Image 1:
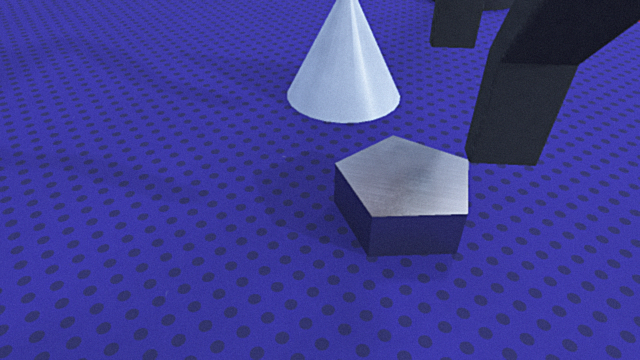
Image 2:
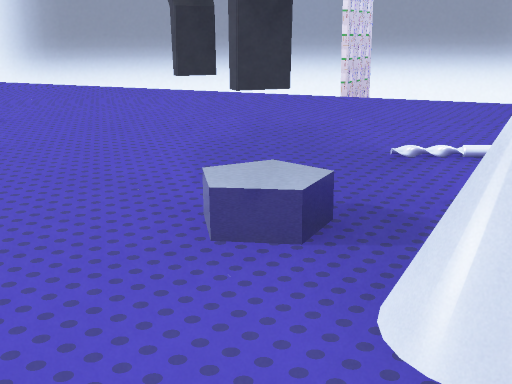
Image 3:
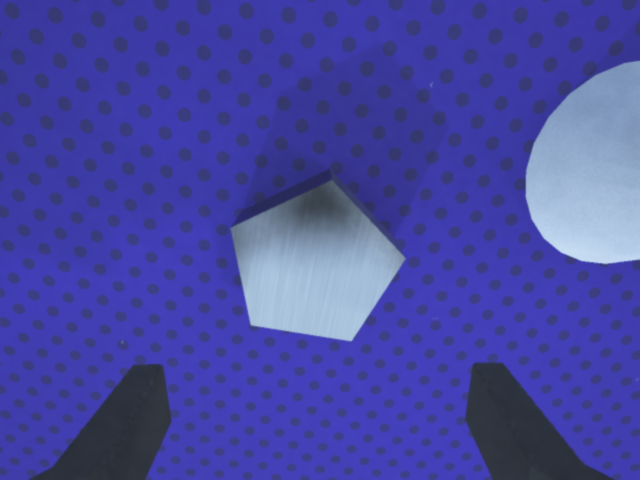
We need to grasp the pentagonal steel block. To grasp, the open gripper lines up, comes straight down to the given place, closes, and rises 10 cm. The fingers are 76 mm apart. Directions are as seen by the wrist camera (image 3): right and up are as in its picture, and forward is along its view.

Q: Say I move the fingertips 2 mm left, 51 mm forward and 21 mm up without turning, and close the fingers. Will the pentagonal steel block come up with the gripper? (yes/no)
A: yes
